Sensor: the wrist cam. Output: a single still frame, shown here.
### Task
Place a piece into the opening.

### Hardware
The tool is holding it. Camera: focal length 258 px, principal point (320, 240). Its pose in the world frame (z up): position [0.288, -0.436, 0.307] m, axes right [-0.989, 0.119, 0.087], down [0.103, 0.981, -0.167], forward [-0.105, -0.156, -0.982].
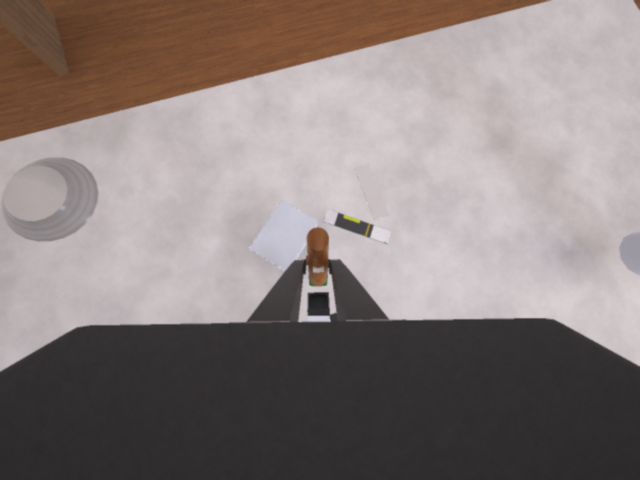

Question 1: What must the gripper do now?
It's lined up and straight, so guide it straight in.
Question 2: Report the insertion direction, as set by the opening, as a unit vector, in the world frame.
[0.00, 0.60, -0.80]
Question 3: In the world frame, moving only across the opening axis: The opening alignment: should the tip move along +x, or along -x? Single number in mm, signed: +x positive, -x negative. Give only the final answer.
0
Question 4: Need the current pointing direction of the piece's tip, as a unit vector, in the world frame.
[0.00, 0.60, -0.80]
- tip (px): (318, 279)
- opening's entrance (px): (318, 301)
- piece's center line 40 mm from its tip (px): (317, 238)
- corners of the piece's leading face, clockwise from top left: (309, 272), (326, 272), (327, 286), (309, 286)
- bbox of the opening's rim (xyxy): [308, 293, 328, 309]
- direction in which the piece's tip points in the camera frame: [0.00, 0.72, 0.69]
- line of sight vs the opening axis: 32.6 deg
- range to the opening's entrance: 21.1 cm
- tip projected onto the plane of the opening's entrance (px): (318, 301)
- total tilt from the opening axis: 0.0 deg
